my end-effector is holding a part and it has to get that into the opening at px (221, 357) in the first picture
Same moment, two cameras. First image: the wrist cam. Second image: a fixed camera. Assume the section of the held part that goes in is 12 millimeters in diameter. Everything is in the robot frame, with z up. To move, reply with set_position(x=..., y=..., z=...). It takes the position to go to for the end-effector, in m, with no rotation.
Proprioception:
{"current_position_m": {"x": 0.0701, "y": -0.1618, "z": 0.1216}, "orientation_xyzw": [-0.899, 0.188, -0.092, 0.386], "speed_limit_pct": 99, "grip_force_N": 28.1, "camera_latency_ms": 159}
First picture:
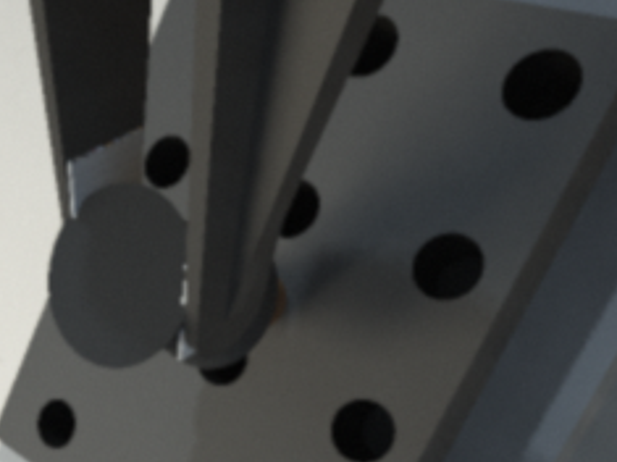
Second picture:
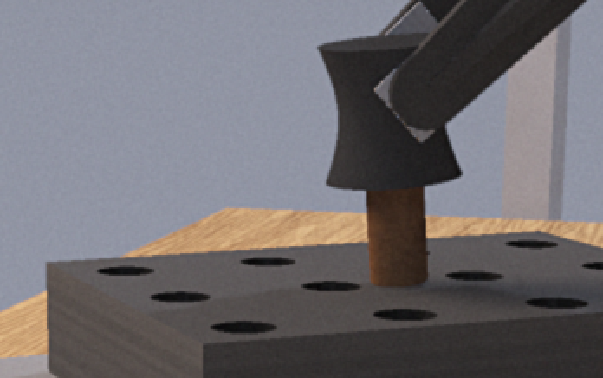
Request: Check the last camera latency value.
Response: 159 ms
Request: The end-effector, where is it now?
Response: {"x": 0.0701, "y": -0.1618, "z": 0.1216}
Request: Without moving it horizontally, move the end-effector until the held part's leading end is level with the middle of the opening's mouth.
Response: set_position(x=0.0701, y=-0.1618, z=0.1209)
